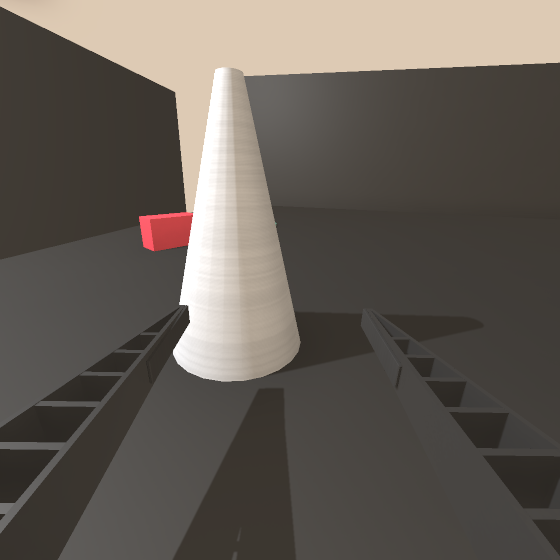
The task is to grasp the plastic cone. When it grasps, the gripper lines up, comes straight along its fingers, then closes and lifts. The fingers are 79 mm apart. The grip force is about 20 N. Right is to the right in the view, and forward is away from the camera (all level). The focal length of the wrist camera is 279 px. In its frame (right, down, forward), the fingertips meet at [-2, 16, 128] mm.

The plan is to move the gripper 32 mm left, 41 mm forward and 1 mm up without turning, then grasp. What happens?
It's held firmly, and lifts cleanly.

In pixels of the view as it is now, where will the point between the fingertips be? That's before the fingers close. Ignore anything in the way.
[223, 279]

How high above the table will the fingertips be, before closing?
45 mm

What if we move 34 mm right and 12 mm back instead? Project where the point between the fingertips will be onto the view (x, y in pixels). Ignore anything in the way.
[356, 330]

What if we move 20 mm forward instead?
[276, 297]
